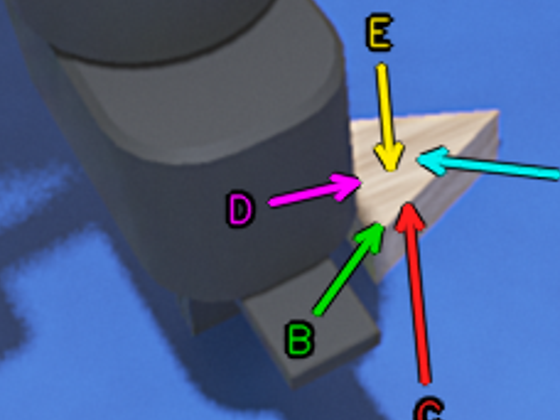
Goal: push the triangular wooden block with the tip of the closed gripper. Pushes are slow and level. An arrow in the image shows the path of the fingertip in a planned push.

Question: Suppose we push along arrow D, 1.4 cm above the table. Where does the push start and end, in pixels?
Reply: From (272, 202) to (355, 182)

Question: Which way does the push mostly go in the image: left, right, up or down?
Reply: right

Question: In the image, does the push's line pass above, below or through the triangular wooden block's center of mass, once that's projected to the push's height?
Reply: Through it

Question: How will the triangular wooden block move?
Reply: It slides along with almost no turn.
